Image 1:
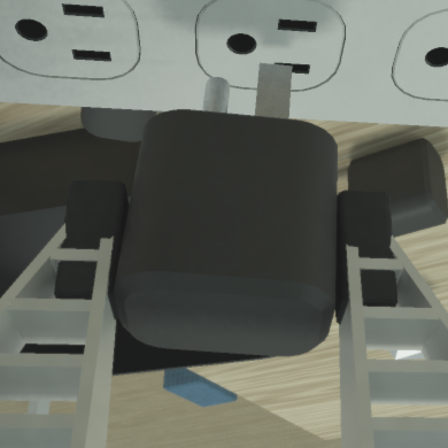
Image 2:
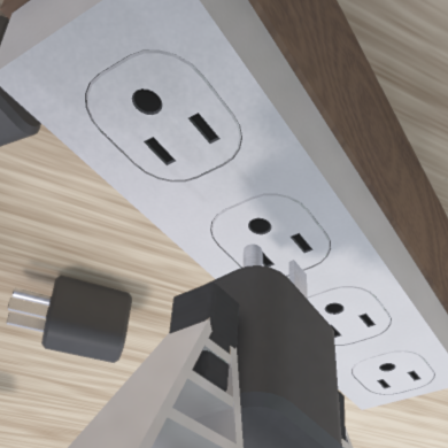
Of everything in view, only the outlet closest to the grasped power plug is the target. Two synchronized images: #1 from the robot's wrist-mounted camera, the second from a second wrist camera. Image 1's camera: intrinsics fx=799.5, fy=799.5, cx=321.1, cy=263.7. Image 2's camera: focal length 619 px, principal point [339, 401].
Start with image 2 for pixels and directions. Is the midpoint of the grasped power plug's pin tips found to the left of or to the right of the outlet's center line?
left

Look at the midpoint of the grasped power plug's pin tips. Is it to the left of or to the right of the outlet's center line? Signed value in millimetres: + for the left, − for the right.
1

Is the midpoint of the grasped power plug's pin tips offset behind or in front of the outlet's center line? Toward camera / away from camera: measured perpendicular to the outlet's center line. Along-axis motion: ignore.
in front

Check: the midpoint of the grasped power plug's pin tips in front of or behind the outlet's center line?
in front

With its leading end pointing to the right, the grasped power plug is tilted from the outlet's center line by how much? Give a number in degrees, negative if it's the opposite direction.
-1

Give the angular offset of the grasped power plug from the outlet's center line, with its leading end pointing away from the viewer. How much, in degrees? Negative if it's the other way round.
5

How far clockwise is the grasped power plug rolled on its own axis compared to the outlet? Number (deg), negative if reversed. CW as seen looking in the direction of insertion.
0
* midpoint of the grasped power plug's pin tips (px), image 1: [247, 86]
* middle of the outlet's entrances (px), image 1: [270, 46]
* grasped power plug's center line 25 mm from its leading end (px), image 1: [237, 186]
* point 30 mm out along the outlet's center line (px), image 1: [269, 165]
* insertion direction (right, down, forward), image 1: [-0.03, -0.89, 0.46]
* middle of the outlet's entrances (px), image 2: [272, 239]
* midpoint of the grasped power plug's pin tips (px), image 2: [266, 264]
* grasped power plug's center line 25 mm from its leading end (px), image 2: [265, 341]
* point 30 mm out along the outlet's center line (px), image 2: [269, 331]
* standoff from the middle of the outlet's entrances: 12 mm
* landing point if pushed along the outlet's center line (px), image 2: [267, 227]
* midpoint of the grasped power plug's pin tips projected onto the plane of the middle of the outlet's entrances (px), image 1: [248, 39]
